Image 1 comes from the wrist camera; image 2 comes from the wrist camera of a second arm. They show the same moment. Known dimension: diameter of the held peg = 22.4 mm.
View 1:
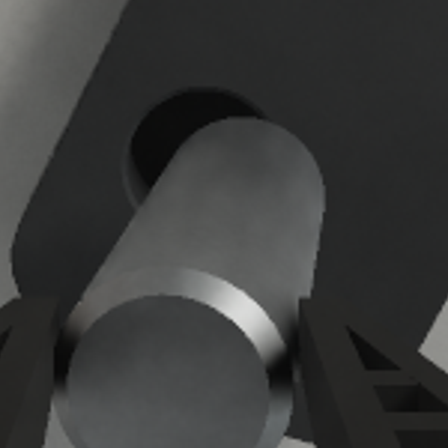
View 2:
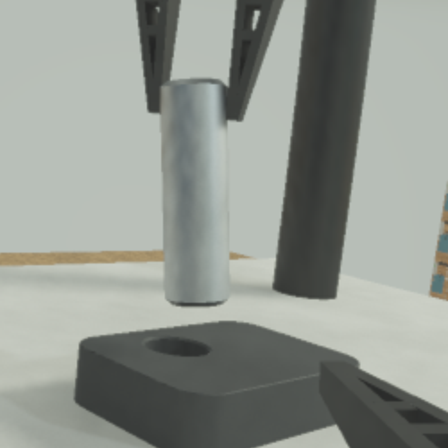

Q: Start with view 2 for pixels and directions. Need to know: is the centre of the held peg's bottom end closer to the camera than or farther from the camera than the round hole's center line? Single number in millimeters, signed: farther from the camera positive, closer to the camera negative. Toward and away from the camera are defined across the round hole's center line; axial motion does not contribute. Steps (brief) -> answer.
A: View 2: tip at [197, 302], round hole at [176, 346]
View 1: tip at [244, 193], round hole at [202, 166]
Let g be the gap along the axis, d the offset away from view 2's camera, and s the offset to the right in view 2
s ≈ 5.3 mm
In view 2 it looks 15.4 mm out along the axis: 0.97 g + 0.26 d = 15.4
In view 1 it looks 4.2 mm out along the axis: 0.22 g - 0.95 d - 0.22 s = 4.2
Solving: g = 16.4 mm, d = -1.9 mm
Final answer: -1.9
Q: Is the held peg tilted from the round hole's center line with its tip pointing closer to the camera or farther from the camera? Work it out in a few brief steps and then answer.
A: If it were straight, the held peg would be seen about 78° from end-on
It's seen about 80° from end-on
Its tail end leans 80 - 78 = 2° farther from the camera, so its tip points closer to the camera
Final answer: Closer
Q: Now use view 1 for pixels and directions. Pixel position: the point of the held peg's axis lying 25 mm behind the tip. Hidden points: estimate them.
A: [226, 241]
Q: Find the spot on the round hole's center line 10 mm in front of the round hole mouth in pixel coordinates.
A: [203, 181]
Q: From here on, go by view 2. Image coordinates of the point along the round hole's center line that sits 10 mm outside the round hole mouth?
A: [179, 318]
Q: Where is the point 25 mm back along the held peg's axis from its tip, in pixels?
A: [195, 230]
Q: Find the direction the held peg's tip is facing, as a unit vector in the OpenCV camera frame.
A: [0.03, 0.99, 0.10]
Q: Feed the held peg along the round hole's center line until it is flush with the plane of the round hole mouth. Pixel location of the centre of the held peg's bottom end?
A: [191, 349]
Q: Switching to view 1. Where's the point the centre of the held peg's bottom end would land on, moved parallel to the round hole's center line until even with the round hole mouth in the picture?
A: [239, 167]
